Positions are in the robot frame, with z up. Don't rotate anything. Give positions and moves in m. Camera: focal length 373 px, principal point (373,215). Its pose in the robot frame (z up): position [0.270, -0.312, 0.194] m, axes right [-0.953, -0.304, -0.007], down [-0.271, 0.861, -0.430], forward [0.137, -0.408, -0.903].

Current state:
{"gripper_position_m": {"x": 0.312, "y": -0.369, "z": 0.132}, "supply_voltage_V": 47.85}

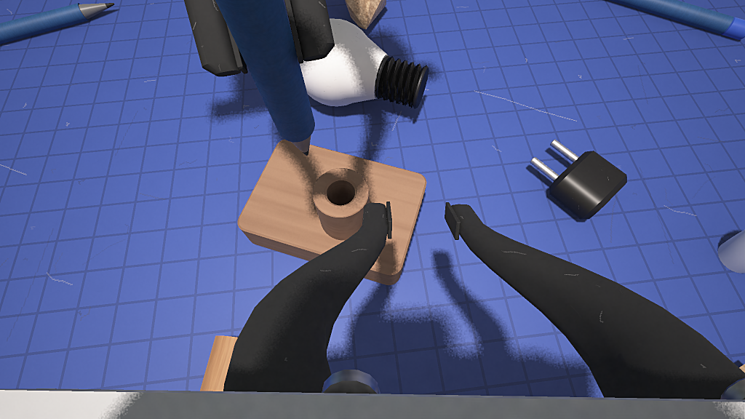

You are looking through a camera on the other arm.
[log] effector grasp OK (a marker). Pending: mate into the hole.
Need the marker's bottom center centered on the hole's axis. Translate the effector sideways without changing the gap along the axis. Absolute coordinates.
{"x": 0.302, "y": -0.372, "z": 0.132}

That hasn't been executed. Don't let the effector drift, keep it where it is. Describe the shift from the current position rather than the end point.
{"x": 0.000, "y": 0.000, "z": 0.000}
